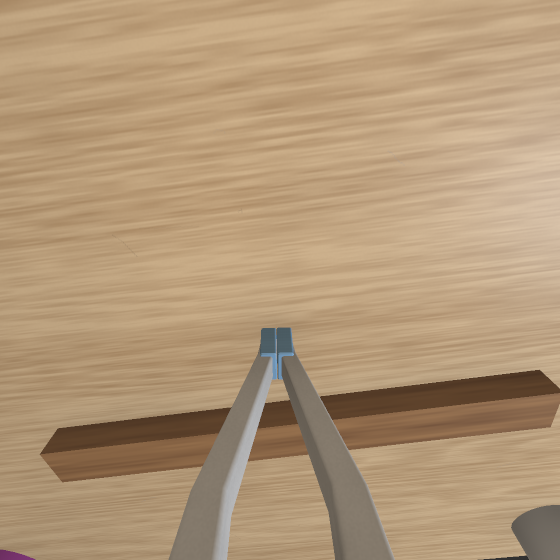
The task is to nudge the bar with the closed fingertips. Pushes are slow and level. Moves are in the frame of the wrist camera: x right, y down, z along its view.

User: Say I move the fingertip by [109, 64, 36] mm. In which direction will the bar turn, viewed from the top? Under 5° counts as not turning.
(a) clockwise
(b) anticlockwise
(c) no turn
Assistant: a

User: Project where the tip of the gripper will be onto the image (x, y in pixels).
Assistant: [460, 435]

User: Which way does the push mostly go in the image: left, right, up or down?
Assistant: right

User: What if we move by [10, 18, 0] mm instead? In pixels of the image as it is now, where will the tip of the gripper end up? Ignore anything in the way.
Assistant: [297, 377]

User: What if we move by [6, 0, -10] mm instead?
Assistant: [290, 344]

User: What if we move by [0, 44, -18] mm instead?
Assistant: [276, 451]
